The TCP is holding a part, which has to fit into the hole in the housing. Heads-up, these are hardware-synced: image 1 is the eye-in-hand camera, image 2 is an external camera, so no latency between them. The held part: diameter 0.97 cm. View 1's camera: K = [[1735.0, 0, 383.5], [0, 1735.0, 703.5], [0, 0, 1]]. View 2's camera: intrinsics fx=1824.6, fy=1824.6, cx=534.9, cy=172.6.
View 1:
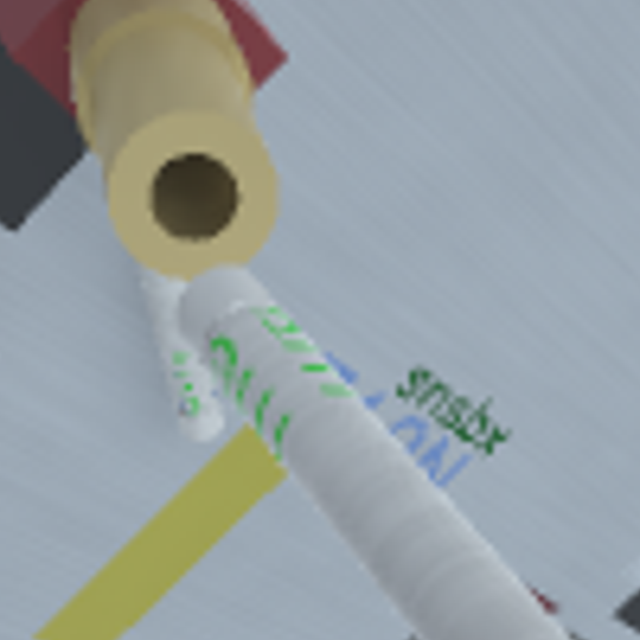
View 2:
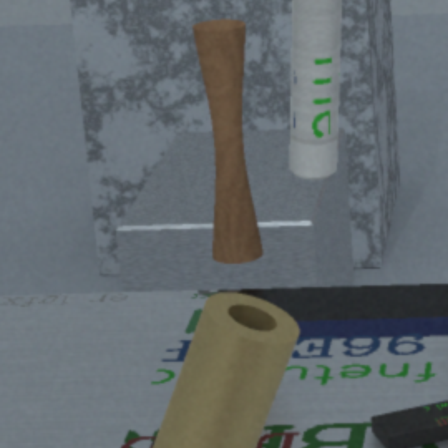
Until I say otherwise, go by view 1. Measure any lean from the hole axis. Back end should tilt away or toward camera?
toward
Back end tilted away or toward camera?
away
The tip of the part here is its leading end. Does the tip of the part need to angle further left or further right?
Further right
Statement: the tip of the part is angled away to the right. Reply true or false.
false
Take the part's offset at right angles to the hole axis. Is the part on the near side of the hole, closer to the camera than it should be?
Yes
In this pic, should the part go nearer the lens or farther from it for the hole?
Farther
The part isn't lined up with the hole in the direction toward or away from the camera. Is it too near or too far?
Too near
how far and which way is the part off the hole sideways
1.1 mm left
